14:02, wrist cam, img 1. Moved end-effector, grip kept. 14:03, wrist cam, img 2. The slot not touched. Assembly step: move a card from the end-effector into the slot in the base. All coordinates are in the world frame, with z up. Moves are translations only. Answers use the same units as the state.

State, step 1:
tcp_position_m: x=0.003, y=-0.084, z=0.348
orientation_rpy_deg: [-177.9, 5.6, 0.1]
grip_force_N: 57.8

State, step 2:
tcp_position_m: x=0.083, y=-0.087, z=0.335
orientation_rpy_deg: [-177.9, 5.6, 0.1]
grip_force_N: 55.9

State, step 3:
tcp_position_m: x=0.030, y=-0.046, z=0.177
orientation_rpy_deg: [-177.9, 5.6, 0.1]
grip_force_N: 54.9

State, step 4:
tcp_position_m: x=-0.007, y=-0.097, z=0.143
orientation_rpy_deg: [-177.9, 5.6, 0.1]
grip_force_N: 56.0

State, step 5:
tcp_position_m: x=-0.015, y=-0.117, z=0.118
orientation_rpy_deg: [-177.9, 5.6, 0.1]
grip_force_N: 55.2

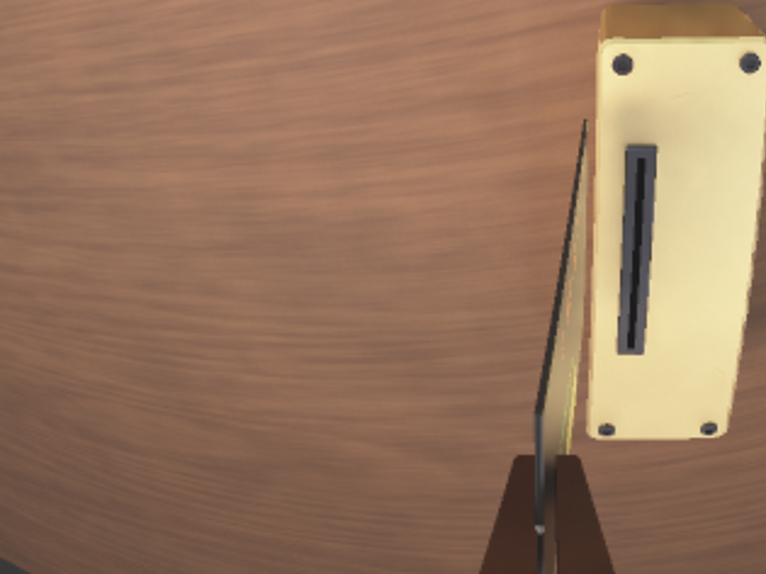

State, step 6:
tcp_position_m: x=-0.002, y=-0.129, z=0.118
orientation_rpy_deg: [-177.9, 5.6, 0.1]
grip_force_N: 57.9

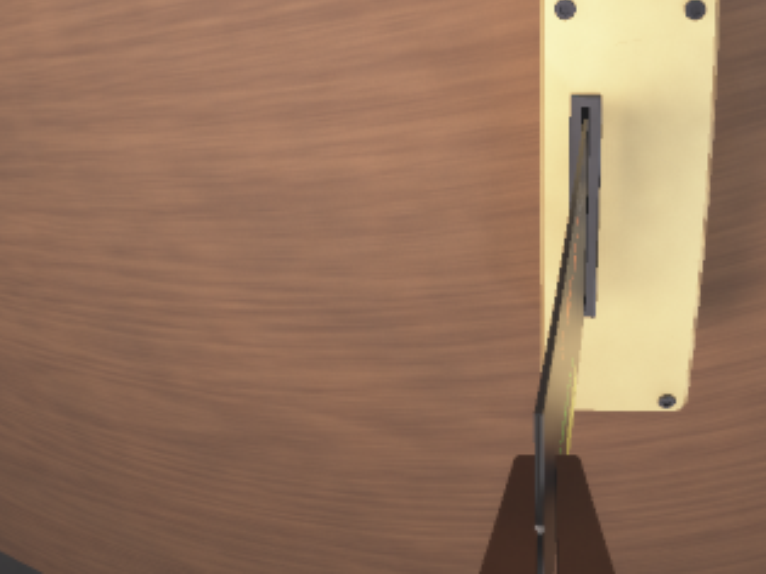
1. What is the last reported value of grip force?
57.9 N
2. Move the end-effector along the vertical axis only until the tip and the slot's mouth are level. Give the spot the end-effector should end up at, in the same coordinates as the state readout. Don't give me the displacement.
x=-0.002, y=-0.129, z=0.112
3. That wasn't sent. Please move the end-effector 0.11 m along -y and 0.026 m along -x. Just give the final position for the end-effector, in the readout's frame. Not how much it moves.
x=-0.028, y=-0.239, z=0.118
